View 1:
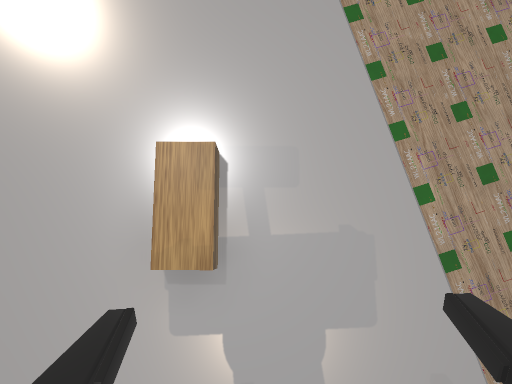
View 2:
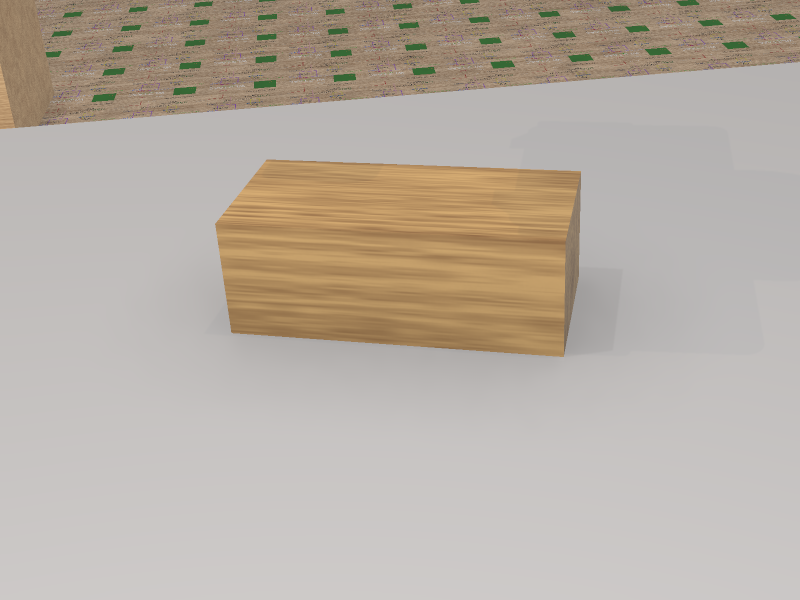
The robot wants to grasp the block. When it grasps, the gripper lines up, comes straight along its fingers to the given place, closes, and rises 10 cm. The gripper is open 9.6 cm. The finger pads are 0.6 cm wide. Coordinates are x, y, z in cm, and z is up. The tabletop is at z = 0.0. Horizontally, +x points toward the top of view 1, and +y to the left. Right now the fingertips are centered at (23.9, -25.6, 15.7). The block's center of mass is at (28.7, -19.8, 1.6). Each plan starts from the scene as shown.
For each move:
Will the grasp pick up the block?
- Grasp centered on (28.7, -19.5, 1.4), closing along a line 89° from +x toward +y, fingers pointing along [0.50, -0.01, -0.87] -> Yes
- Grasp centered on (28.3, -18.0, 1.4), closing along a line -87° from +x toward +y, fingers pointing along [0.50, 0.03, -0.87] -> Yes
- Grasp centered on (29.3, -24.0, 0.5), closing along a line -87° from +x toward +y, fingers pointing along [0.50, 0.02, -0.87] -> No
